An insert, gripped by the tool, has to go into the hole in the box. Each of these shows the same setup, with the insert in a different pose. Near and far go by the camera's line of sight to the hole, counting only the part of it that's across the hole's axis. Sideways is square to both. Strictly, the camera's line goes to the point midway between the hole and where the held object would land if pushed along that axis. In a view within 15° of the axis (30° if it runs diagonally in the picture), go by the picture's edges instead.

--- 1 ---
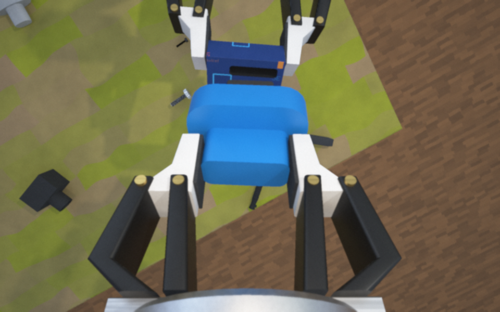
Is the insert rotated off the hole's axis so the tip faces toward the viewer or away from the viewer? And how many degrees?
Away, 0.9°

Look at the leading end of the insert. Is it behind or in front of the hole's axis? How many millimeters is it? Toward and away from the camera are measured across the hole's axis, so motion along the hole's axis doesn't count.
In front, 0.7 mm

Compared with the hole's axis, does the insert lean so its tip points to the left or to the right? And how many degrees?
Right, 2.2°

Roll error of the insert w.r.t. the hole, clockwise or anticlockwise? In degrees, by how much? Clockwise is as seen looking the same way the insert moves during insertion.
Anticlockwise, 3.8°

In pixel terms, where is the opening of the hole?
[253, 72]

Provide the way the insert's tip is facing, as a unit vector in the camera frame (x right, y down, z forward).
[0.04, -0.77, 0.63]

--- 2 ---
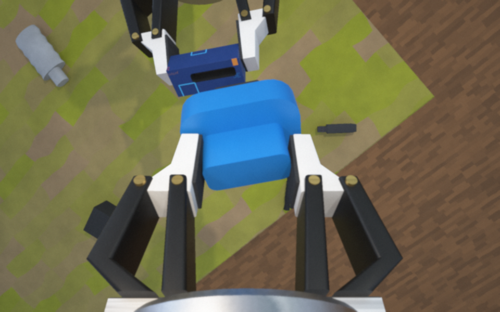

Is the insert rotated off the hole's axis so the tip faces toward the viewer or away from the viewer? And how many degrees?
Away, 1.9°

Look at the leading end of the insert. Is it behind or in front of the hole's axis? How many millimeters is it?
In front, 6.1 mm

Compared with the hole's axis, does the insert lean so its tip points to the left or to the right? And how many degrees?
Left, 5.3°

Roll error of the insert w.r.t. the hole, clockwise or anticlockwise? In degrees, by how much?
Clockwise, 2.3°

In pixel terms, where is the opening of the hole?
[213, 74]

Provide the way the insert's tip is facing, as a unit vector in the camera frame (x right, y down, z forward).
[-0.10, -0.74, 0.66]

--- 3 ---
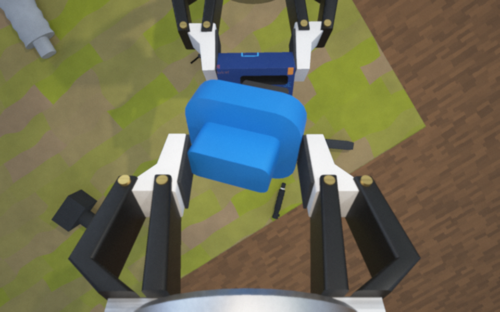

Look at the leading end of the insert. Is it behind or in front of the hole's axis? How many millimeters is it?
In front, 3.1 mm

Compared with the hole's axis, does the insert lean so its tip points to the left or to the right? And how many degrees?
Right, 17.7°

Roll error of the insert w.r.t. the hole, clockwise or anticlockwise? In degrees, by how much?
Clockwise, 1.3°

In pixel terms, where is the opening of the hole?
[264, 80]

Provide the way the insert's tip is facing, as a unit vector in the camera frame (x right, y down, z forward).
[0.30, -0.73, 0.62]

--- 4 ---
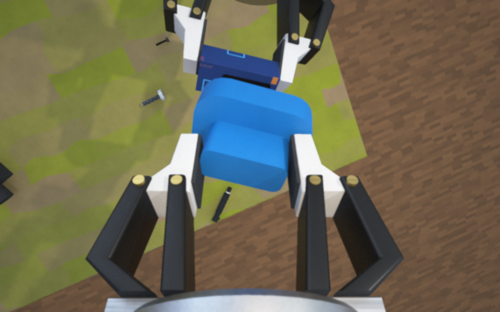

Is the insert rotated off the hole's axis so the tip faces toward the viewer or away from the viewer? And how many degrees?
Away, 3.4°

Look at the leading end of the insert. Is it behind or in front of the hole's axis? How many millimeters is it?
Behind, 2.6 mm

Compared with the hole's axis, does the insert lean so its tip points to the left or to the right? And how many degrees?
Right, 7.8°

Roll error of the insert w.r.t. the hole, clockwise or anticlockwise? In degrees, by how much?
Anticlockwise, 2.8°

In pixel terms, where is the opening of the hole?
[246, 83]

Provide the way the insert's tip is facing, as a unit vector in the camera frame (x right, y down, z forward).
[0.13, -0.72, 0.69]

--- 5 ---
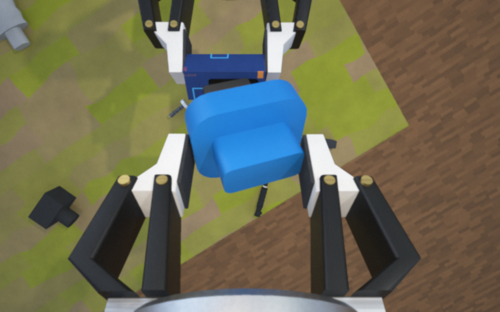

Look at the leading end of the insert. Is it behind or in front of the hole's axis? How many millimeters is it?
In front, 2.0 mm

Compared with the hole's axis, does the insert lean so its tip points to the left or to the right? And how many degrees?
Left, 17.8°

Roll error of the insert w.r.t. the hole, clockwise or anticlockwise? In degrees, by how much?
0.0°

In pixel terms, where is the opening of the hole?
[233, 83]

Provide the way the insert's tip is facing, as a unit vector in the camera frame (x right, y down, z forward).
[-0.32, -0.75, 0.58]

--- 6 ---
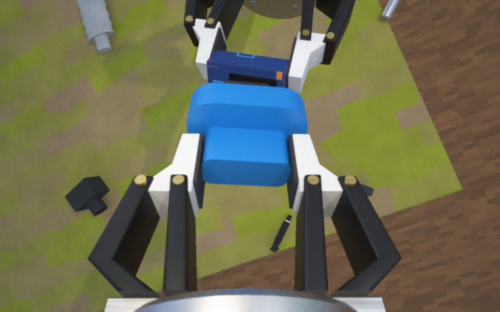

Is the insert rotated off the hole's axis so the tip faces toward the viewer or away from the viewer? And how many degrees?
Toward, 0.2°

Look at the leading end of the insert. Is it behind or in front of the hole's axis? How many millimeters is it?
Behind, 1.9 mm

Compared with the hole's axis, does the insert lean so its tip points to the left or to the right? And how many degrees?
Left, 17.0°

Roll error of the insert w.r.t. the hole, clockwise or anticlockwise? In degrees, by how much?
Clockwise, 4.6°

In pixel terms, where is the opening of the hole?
[252, 81]

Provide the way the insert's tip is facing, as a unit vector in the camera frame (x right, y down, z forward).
[-0.01, -0.76, 0.65]

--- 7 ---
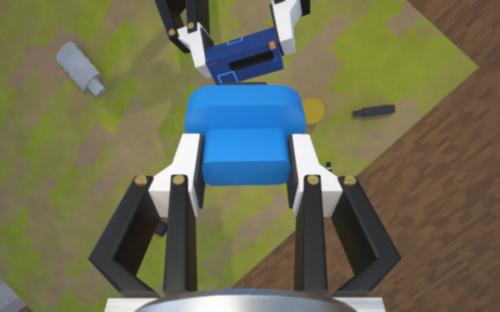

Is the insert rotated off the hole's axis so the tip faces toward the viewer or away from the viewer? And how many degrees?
0.0°

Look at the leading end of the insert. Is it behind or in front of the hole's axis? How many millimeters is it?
Behind, 0.8 mm

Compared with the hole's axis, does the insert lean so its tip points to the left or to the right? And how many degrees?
Left, 1.3°

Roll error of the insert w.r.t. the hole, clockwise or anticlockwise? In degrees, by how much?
Clockwise, 18.9°

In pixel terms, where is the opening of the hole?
[251, 61]

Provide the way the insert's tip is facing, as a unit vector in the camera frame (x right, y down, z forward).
[-0.03, -0.76, 0.65]

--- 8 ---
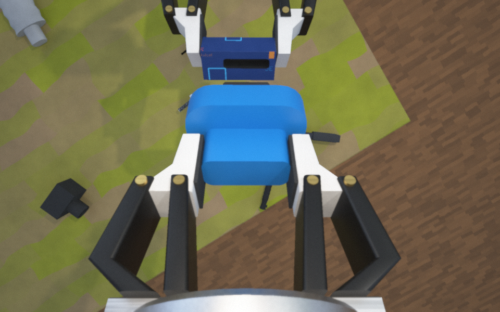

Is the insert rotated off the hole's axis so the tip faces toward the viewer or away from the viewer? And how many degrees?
0.0°

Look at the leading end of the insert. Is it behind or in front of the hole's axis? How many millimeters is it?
0.0 mm

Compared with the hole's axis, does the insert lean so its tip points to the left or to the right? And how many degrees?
0.0°

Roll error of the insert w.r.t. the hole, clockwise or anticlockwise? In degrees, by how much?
0.0°

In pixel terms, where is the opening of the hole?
[246, 63]

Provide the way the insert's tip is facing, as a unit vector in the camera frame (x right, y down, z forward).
[-0.01, -0.76, 0.65]
